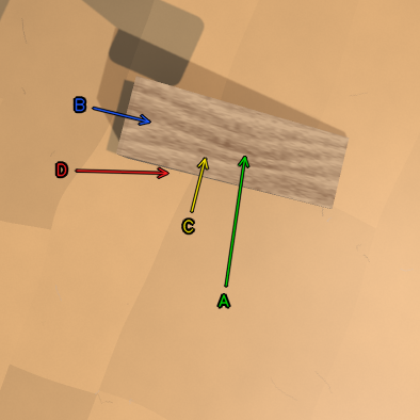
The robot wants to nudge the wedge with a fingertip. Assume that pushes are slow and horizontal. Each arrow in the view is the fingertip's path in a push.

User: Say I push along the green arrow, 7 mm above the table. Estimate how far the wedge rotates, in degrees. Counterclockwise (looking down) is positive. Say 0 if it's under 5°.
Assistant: 23
